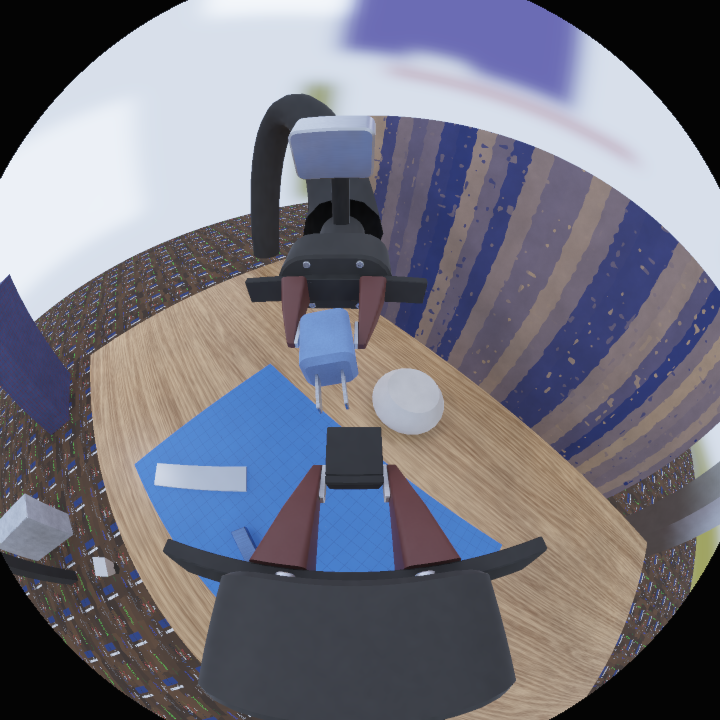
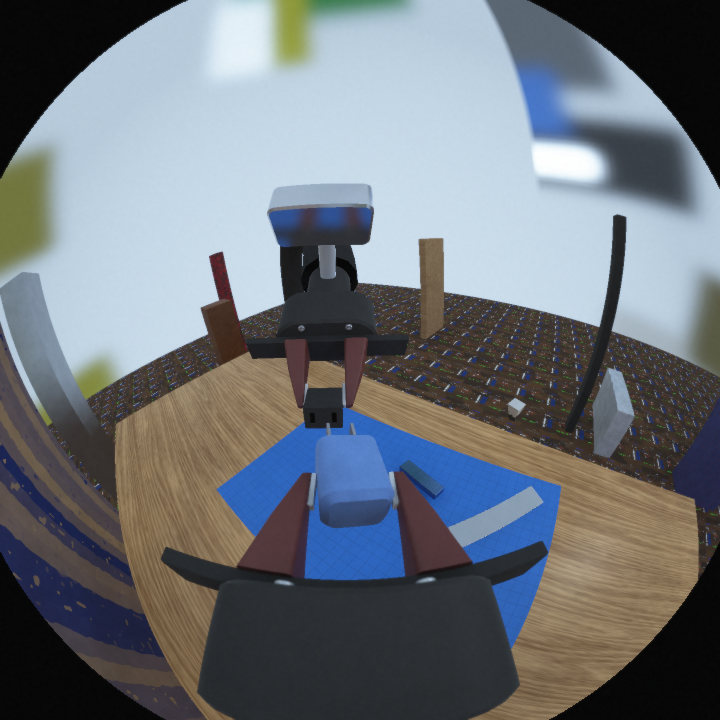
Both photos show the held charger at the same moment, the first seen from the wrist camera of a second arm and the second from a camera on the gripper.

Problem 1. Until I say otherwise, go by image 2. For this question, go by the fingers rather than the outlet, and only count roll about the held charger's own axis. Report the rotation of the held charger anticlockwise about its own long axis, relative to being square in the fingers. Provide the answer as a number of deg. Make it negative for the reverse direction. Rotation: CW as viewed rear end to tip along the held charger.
-7
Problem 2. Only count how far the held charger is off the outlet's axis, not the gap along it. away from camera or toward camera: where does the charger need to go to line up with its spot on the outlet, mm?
away from camera, 2.7 mm
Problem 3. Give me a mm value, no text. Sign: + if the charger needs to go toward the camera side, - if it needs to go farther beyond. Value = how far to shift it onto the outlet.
-2.7
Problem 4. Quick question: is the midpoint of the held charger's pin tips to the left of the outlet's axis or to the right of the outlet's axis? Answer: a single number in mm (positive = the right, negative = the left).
+9.2
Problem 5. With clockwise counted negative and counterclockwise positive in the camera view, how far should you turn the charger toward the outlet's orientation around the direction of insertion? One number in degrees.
+7°
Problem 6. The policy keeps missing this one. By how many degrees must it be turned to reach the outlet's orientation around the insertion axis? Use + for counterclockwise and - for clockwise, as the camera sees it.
7°
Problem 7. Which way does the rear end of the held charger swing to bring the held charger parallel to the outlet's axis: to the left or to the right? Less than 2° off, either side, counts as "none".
left
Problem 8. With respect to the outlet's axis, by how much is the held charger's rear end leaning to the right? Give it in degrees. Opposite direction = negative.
+7
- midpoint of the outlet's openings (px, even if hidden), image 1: (354, 433)
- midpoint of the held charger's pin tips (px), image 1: (333, 409)
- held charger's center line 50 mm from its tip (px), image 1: (326, 329)
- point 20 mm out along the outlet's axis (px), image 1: (353, 393)
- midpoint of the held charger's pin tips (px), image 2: (339, 427)
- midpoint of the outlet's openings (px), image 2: (323, 418)
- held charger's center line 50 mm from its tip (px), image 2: (355, 503)
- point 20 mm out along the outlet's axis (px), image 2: (321, 441)
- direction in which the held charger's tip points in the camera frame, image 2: [-0.18, -0.40, 0.90]
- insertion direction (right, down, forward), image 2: [-0.06, -0.41, 0.91]
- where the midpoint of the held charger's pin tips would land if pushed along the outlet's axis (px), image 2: (339, 415)
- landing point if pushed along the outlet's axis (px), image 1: (332, 431)
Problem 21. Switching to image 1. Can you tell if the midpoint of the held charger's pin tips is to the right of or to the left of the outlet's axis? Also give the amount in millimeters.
left, 9.5 mm
